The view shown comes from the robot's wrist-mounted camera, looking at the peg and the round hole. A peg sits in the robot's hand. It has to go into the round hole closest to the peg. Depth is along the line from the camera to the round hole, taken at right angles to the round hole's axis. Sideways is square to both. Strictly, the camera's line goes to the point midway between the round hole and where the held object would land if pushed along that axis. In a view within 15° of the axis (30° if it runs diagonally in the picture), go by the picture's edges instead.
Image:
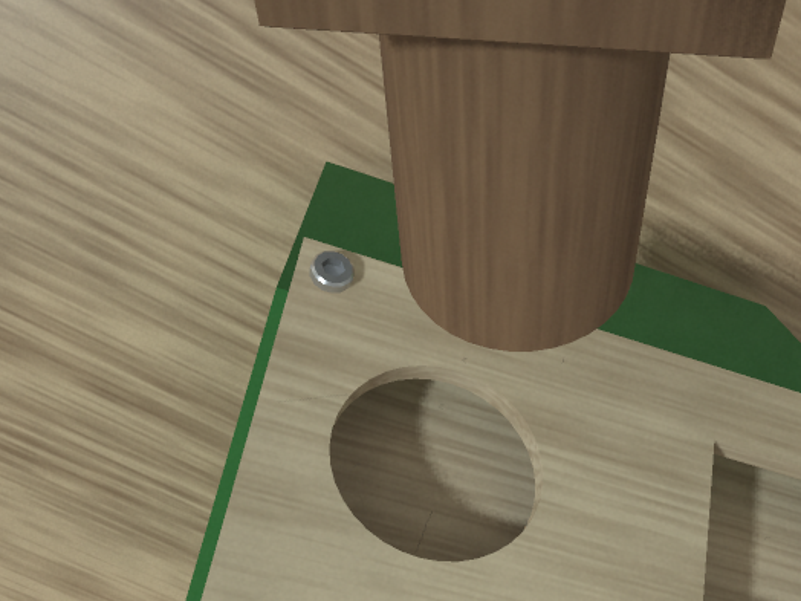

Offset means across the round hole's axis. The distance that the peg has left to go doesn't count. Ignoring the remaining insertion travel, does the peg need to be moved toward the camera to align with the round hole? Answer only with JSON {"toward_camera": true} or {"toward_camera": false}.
{"toward_camera": true}

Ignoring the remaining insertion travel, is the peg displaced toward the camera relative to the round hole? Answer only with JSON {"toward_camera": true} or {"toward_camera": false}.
{"toward_camera": false}

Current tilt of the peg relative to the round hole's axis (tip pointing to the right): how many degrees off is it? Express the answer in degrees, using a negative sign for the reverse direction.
16

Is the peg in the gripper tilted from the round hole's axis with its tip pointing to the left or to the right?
right

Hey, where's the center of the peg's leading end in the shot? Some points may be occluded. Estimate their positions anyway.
(518, 267)

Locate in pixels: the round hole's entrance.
(439, 460)

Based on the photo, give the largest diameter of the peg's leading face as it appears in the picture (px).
195

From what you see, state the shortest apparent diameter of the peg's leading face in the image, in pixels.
153

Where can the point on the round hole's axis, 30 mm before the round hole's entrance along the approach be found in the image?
(497, 351)

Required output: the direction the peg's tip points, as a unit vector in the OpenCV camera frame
[-0.02, 0.45, 0.89]

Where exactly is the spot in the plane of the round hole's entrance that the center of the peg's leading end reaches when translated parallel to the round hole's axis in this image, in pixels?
(429, 443)

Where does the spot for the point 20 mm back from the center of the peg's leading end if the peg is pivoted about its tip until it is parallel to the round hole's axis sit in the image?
(577, 150)
